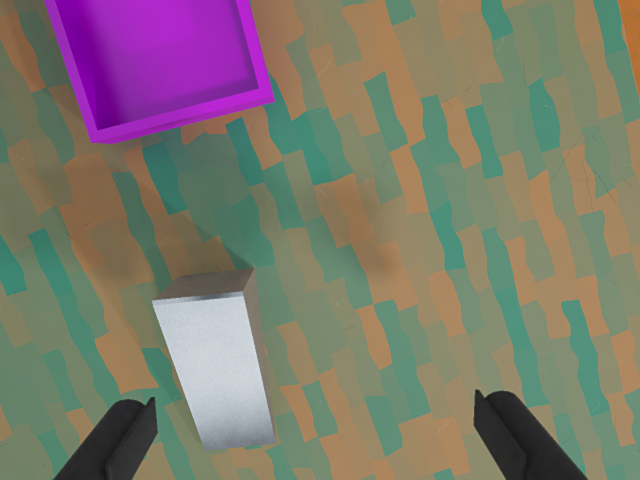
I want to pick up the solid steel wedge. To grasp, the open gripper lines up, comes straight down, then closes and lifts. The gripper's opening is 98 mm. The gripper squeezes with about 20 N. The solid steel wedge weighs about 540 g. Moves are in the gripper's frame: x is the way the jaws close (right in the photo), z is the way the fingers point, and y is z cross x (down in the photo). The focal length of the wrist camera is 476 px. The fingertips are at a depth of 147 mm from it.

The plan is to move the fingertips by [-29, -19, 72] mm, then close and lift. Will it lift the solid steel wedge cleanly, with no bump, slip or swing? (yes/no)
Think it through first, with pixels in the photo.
Open fingertips: [140, 291] and [358, 286]
Their height above the table: 12 mm
Way in: clear.
The fingers overlap it by 27 mm from their tips.
Width at the pads: 36 mm
Once gripped, the pads press on it head-on.
Weight: about 540 g
Center of mass: [220, 346], 29 mm horizontally from the middle of where it's gripped
The pads can hold that.
Answer: yes

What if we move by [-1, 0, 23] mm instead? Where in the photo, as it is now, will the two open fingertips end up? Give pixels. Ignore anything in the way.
[173, 380] and [449, 374]

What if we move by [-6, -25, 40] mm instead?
[170, 299] and [426, 294]

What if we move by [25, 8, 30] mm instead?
[252, 390] and [513, 384]

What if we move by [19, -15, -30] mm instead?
[191, 424] and [596, 414]

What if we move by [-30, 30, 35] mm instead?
[113, 437] and [364, 431]

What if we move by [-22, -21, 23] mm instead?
[108, 326] and [391, 320]

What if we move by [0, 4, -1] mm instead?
[156, 427] and [474, 419]
